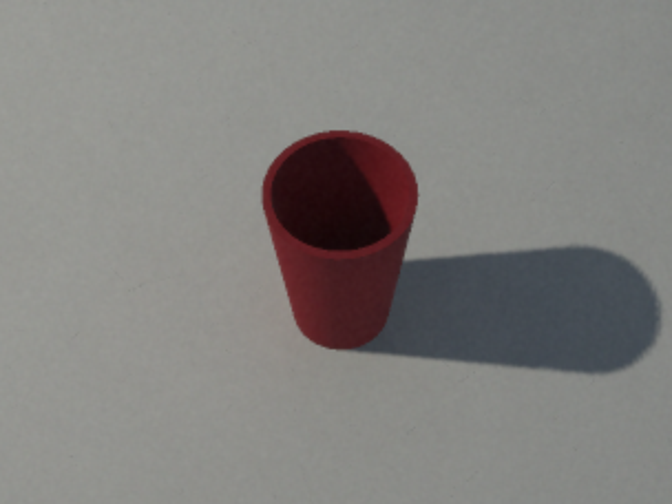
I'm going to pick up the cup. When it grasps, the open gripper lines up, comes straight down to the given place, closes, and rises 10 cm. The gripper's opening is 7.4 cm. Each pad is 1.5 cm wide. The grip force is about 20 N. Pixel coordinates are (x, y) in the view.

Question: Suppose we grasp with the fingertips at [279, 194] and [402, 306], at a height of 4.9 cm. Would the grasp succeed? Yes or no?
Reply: Yes
